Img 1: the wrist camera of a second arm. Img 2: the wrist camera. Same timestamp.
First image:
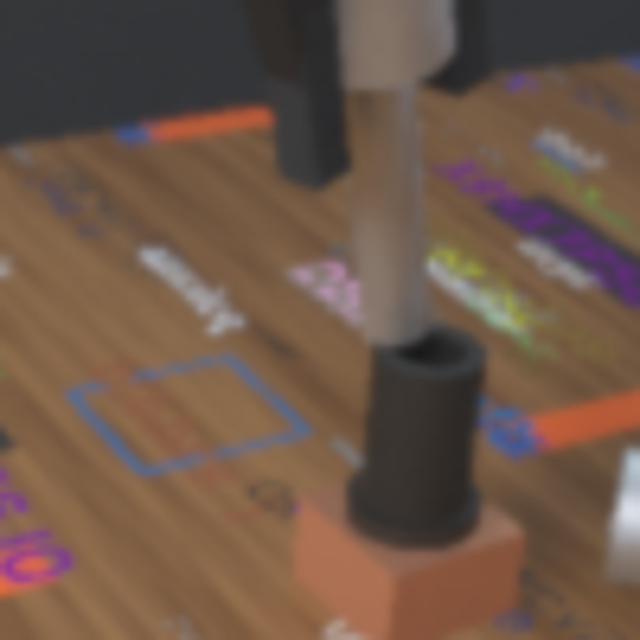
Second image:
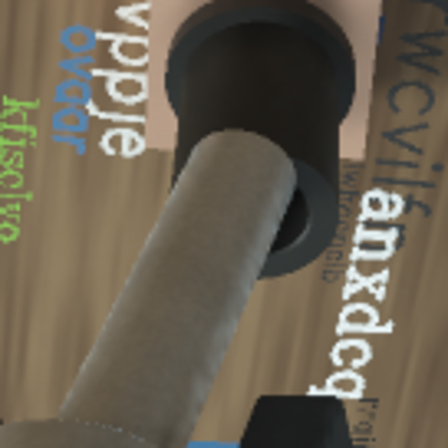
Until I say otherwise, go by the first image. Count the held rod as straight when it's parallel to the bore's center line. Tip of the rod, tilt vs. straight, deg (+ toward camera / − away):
-10°
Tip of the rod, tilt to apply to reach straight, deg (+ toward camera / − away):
10°
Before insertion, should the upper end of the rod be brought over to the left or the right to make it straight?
right
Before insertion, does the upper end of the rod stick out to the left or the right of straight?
left
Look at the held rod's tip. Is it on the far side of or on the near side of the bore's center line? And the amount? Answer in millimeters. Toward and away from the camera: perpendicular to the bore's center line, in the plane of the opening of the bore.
4 mm to the far side
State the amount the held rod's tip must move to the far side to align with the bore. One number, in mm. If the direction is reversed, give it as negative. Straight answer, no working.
-4
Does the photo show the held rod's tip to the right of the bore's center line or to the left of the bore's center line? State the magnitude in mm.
5 mm left
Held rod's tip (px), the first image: [396, 323]
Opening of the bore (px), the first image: [430, 348]
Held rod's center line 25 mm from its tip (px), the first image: [384, 183]
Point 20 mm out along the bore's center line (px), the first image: [444, 226]
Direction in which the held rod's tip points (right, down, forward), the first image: [0.08, 0.73, 0.68]
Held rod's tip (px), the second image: [243, 172]
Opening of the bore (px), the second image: [254, 216]
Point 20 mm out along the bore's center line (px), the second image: [248, 341]
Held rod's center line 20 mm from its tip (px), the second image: [184, 299]
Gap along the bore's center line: 1 mm
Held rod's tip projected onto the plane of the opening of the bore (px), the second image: [243, 164]
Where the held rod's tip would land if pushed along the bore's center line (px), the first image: [396, 331]
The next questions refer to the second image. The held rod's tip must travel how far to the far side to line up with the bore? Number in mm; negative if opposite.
+7
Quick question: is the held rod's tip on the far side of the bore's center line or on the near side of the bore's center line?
Near side
